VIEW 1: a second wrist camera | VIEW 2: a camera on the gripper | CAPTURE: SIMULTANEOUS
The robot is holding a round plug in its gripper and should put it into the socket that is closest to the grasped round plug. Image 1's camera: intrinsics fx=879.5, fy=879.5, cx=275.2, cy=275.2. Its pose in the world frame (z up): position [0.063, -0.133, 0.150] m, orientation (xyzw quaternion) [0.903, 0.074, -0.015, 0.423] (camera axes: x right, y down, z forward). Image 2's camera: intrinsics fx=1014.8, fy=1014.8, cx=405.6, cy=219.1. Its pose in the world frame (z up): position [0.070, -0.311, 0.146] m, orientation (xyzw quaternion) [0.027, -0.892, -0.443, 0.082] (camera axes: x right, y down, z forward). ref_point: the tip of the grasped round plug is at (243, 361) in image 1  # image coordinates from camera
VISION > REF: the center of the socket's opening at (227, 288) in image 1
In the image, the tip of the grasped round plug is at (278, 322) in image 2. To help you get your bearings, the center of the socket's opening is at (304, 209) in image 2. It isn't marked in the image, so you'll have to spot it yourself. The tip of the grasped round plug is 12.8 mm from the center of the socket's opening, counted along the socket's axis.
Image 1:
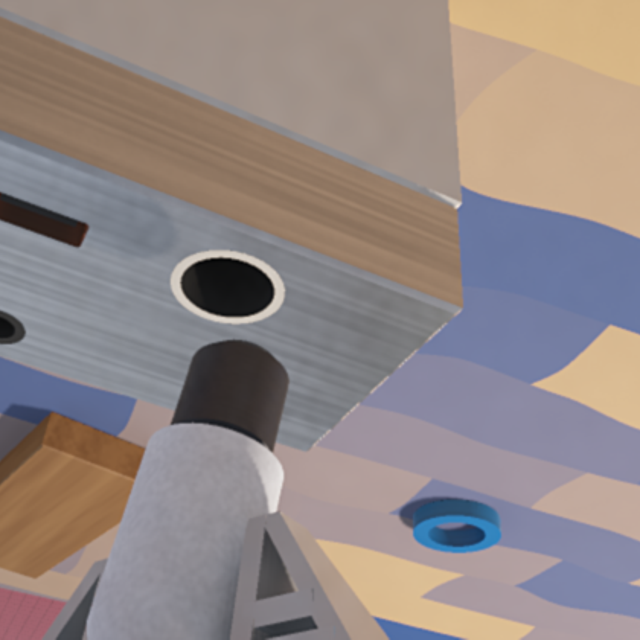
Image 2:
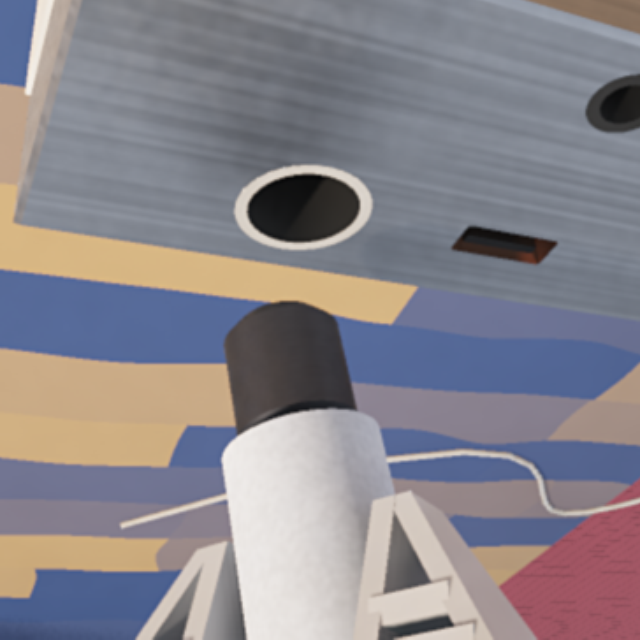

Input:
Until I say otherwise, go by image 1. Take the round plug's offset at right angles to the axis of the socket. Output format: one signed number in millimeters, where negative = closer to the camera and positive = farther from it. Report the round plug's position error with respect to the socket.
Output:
-2.6
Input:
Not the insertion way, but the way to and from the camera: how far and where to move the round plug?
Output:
2.6 mm farther from the camera
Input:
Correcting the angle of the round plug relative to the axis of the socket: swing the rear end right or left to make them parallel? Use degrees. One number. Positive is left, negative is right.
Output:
-6.5
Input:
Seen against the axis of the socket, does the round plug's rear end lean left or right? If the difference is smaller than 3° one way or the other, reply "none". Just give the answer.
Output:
Left
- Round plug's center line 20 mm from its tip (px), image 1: (201, 512)
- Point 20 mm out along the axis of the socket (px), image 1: (206, 420)
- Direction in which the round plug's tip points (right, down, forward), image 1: [0.20, -0.73, 0.66]
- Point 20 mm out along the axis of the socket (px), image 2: (316, 370)
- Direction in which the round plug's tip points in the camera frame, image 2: [-0.23, -0.80, 0.56]
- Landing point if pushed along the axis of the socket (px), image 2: (273, 224)
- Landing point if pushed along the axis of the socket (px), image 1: (254, 279)
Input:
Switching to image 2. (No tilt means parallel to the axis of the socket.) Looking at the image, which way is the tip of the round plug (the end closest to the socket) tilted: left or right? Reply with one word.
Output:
left
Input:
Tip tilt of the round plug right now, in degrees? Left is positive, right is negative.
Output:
+6.4°
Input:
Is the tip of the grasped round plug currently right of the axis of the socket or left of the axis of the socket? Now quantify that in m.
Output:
0.0035 m left
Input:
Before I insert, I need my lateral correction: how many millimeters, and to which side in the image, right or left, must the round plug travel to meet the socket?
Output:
3.5 mm, right
